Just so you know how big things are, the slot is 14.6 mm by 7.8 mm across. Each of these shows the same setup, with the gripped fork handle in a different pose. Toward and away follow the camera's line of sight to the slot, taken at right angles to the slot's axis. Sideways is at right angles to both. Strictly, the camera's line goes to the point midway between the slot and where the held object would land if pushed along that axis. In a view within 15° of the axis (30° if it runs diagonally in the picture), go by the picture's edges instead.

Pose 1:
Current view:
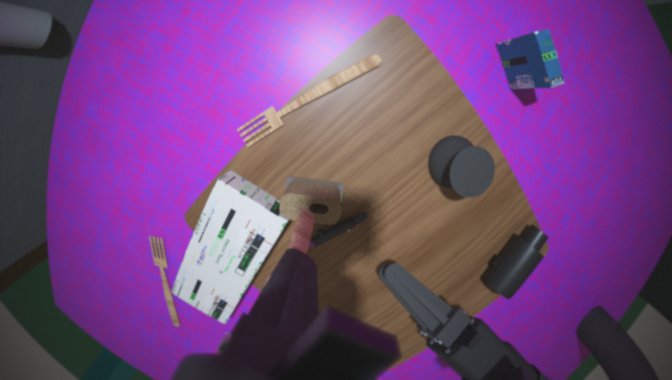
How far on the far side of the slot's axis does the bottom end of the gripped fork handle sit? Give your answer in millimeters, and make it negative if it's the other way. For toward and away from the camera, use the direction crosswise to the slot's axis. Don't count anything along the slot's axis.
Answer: 3.6

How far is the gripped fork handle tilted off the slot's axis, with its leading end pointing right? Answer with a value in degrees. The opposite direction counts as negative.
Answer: 1

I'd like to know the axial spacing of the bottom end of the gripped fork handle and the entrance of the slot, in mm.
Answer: 3.0 mm

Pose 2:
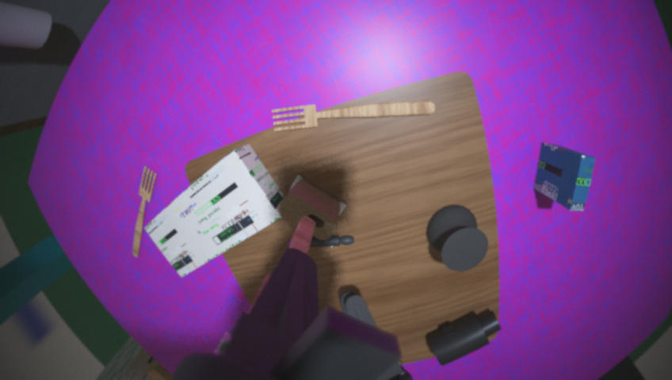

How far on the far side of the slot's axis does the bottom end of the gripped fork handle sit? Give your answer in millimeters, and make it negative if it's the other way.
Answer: -0.9

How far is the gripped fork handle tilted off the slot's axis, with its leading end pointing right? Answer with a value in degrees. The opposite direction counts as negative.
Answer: -2

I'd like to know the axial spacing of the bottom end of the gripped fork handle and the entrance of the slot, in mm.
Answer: 3.7 mm

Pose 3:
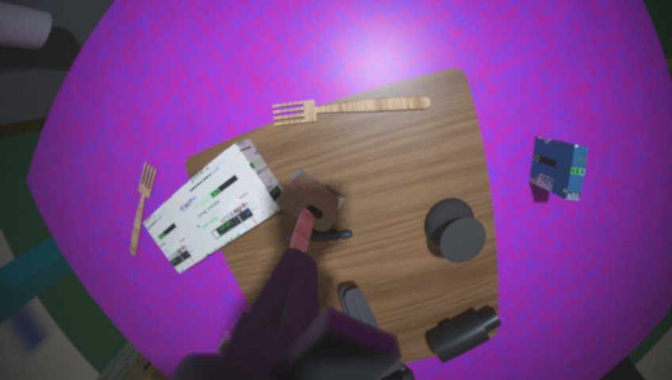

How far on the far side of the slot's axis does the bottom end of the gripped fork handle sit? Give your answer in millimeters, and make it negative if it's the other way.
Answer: -0.5

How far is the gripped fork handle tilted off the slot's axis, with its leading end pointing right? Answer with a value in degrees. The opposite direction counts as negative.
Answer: -3

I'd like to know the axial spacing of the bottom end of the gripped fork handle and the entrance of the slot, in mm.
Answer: 7.8 mm

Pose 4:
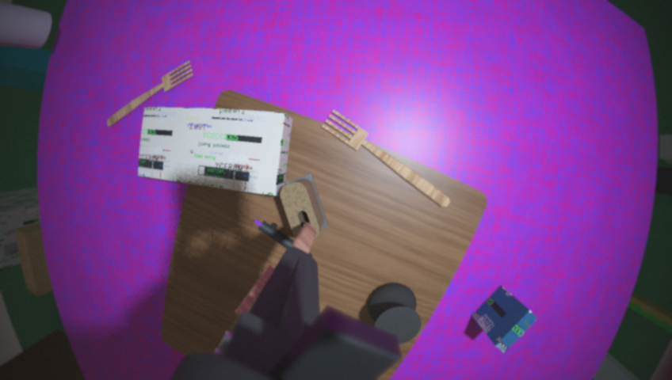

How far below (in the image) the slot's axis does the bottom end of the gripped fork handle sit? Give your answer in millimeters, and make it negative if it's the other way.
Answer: 5.1

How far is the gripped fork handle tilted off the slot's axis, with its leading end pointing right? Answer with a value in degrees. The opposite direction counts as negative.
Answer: -1

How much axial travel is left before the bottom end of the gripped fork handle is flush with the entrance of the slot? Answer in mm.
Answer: Hard to tell from this far: about 0 to 19 mm. A closer look would help.

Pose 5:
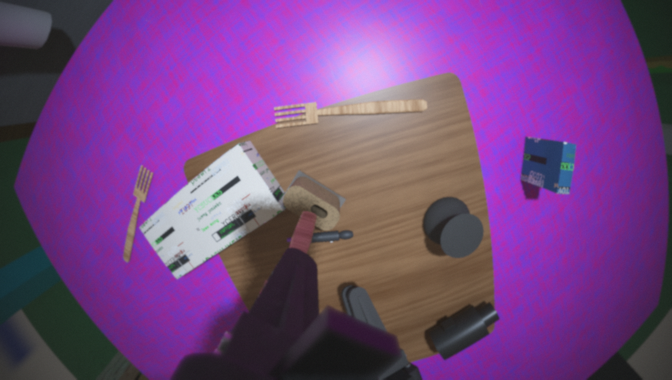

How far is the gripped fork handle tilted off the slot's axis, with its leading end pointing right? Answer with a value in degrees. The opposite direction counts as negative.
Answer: 0

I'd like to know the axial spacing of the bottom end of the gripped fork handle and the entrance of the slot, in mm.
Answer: 10.6 mm

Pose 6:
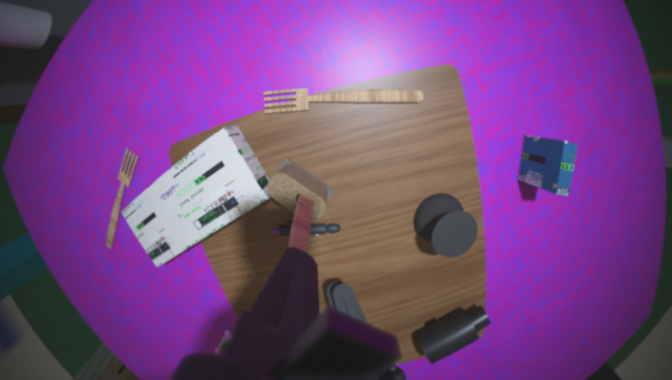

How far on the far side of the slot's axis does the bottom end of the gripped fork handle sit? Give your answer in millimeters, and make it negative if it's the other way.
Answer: -4.8

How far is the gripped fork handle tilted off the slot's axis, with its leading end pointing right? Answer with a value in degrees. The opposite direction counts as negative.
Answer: -5

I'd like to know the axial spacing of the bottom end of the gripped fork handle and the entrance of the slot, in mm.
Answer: 2.2 mm

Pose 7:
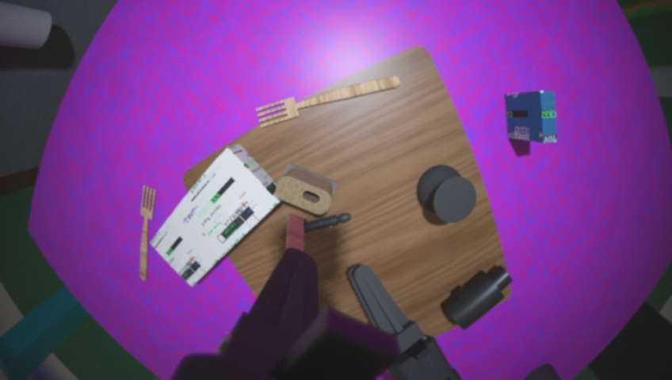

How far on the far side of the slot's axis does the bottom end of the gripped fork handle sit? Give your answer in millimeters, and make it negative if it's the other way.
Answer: 10.7

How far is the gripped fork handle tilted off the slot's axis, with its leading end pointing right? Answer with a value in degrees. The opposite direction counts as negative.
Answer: -7

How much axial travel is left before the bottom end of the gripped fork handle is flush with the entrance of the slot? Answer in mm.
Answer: Hard to tell from this far: about 16 to 39 mm. A closer look would help.

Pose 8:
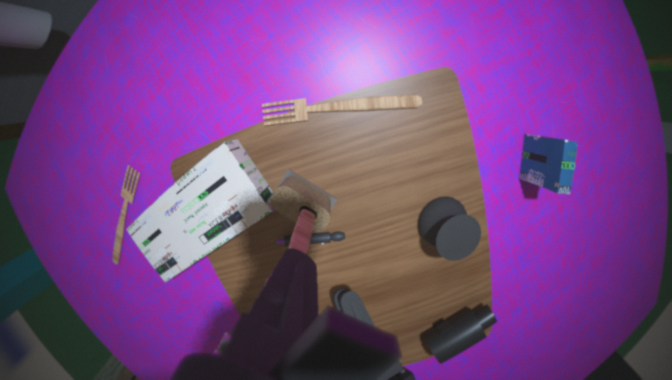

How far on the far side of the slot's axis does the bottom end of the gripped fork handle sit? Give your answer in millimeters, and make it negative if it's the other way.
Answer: 0.0

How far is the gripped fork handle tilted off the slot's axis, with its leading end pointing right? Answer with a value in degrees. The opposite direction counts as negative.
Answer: 0

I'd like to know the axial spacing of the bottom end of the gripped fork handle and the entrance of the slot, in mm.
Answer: 0.2 mm
